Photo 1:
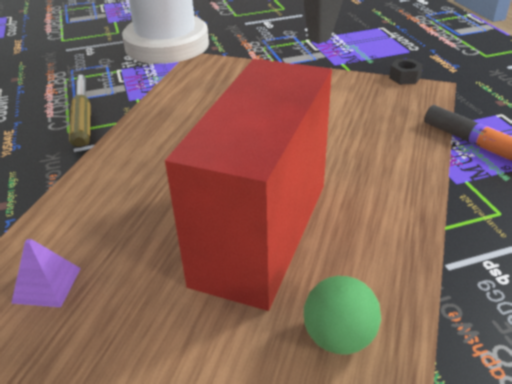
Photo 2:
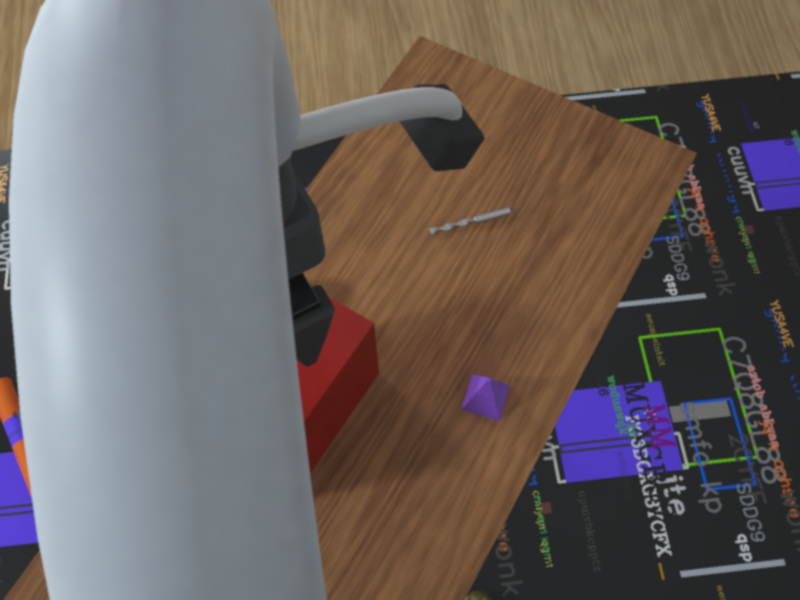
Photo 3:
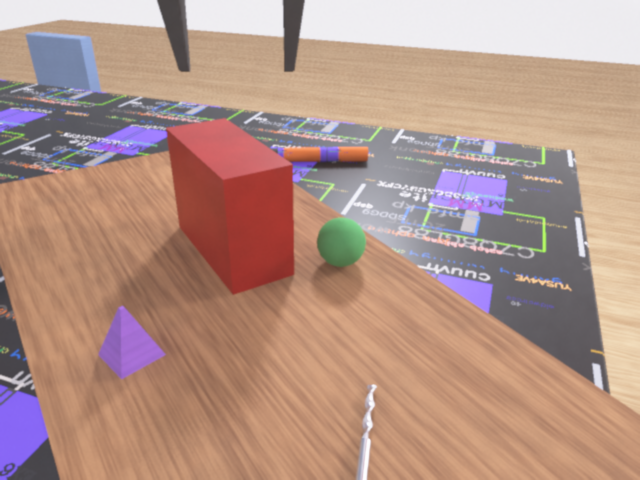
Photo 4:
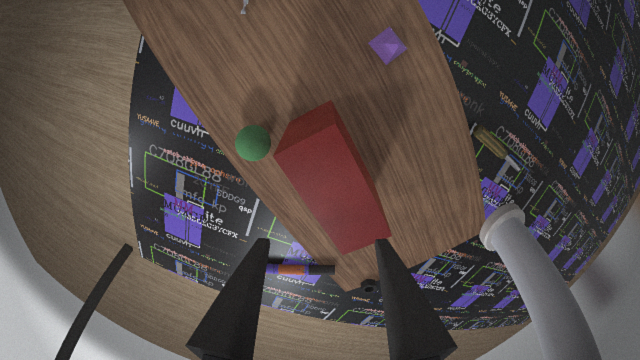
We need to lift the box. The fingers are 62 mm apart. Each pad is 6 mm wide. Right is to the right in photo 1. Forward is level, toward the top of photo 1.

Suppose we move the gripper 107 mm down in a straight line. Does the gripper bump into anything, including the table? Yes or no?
Yes
